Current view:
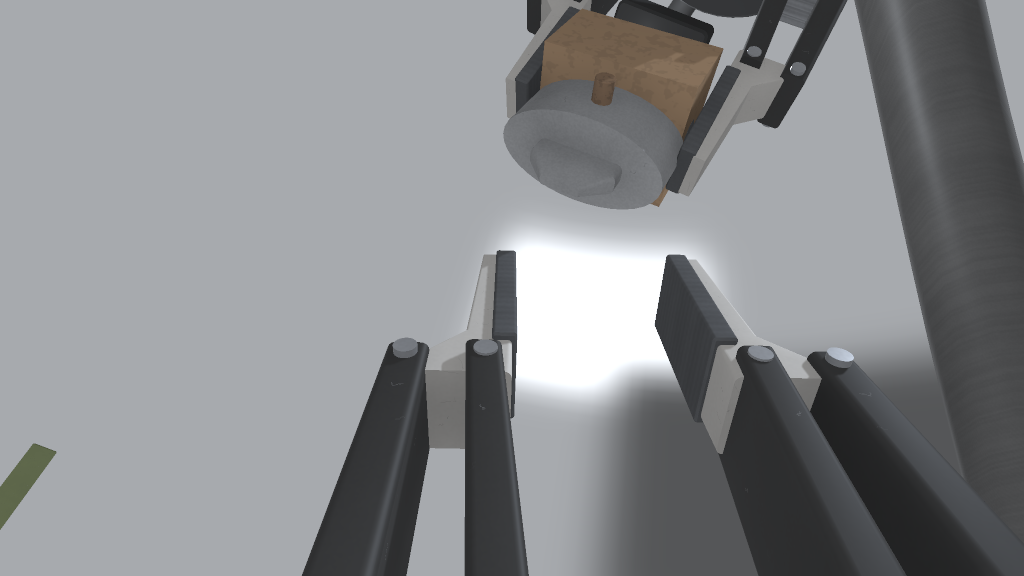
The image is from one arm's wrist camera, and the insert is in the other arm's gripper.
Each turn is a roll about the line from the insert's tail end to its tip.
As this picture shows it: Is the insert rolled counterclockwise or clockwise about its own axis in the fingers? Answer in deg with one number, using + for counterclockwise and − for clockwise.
4
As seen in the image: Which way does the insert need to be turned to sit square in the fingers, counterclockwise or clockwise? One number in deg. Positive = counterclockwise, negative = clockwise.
-4
